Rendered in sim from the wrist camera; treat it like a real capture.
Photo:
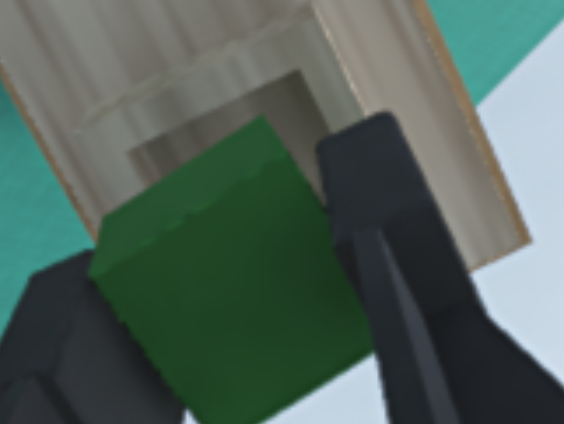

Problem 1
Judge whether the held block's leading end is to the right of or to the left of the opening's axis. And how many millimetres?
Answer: 2.9 mm left
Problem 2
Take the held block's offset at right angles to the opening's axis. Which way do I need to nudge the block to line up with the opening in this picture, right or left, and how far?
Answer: Right, 2.9 mm
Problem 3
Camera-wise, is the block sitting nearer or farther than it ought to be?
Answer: farther
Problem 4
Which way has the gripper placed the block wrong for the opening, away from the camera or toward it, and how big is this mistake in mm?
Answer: Away from the camera, 3.7 mm.
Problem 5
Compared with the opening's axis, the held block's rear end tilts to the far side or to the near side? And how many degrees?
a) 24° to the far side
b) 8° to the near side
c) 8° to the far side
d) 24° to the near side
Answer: b
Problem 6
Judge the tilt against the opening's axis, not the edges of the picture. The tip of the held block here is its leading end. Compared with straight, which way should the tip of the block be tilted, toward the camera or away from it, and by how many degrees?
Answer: Toward the camera, 8°
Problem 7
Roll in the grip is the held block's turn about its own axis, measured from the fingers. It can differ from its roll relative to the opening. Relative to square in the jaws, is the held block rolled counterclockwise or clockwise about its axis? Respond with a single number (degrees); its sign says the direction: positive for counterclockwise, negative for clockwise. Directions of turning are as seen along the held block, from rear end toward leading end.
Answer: 6
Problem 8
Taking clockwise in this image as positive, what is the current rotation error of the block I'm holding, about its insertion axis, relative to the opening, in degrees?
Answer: -6°
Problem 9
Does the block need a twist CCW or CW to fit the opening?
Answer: It needs a 6° twist CW.
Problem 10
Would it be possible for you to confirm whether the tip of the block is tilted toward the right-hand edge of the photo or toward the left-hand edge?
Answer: It is tilted toward the left-hand edge.
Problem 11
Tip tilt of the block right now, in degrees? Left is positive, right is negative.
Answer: +5°
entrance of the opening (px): [254, 193]
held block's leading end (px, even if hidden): [233, 242]
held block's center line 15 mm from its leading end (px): [242, 272]
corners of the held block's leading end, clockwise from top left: [106, 217], [261, 116], [358, 264], [207, 359]
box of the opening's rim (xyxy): [124, 67, 381, 308]
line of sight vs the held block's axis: 16°
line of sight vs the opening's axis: 20°
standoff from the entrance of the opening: 10.5 mm
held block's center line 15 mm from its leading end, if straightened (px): [232, 286]
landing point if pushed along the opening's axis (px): [235, 215]
